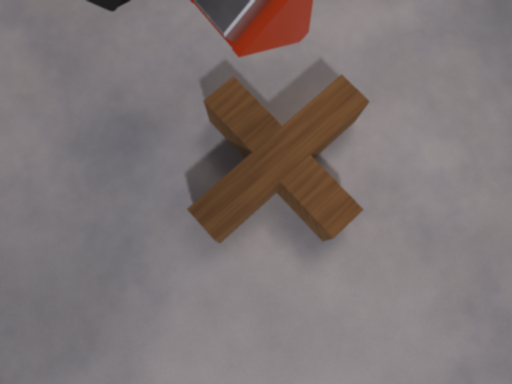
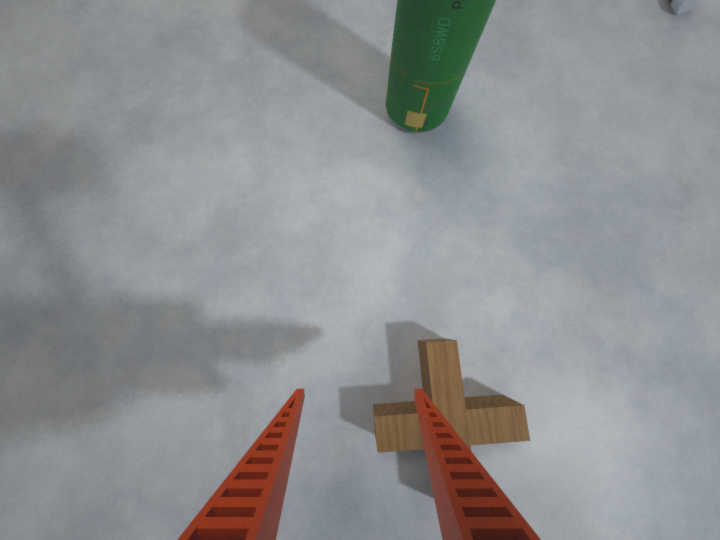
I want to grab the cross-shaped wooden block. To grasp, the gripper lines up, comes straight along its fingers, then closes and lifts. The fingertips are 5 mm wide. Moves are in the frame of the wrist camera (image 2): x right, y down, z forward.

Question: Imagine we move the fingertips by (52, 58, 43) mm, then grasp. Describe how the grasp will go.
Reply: It's held firmly, and lifts cleanly.
